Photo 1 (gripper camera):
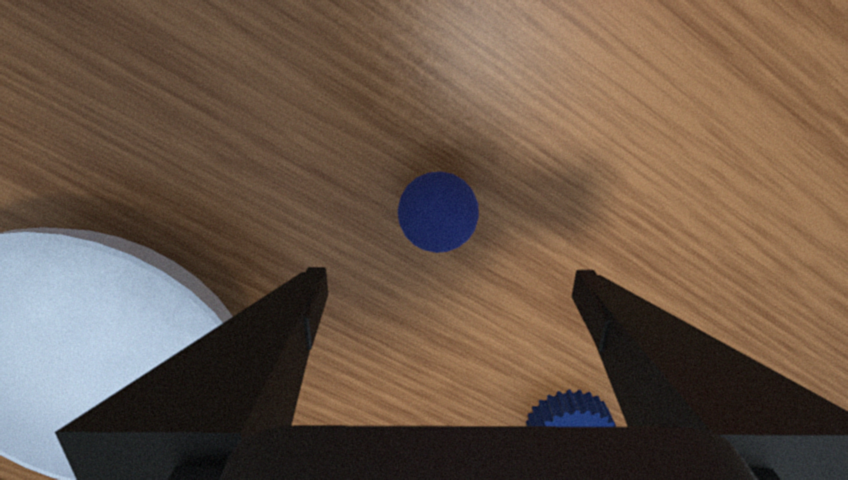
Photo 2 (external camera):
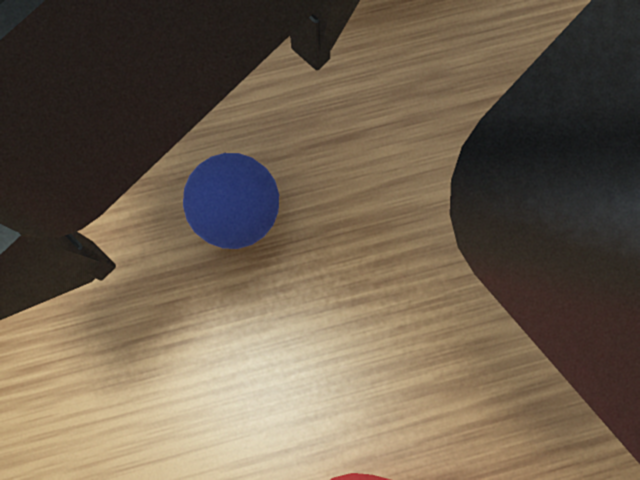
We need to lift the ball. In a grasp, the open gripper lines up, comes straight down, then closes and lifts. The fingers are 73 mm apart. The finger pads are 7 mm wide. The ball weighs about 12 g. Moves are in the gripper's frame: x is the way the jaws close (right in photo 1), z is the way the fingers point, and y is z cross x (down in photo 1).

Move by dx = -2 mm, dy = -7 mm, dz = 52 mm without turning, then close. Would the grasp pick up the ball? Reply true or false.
false

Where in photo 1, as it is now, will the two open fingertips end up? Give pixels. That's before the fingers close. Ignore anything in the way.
[344, 193] and [532, 196]

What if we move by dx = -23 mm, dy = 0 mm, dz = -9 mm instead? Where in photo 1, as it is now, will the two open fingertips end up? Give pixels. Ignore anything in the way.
[239, 296] and [499, 298]
